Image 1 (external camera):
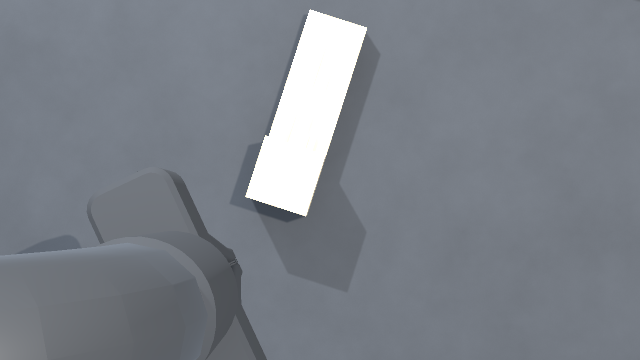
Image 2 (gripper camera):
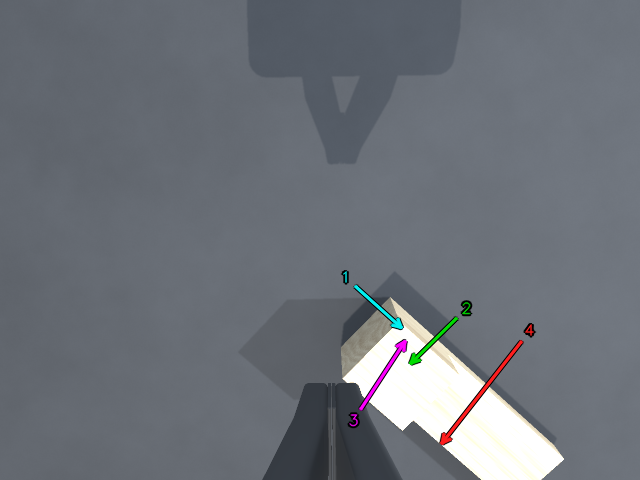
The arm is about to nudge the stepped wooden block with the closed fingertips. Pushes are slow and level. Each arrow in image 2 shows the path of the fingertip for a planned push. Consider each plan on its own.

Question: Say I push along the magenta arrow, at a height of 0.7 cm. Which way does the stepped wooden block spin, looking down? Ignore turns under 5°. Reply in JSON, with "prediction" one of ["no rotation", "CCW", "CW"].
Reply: {"prediction": "CW"}

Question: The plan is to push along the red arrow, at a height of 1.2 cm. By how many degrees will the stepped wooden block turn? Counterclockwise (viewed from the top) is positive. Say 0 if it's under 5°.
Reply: -43
